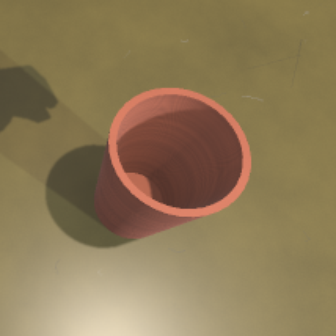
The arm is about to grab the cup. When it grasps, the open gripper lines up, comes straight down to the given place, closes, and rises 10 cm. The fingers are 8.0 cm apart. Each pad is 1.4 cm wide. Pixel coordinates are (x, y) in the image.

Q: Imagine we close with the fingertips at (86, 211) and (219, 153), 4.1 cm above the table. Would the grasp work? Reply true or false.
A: true
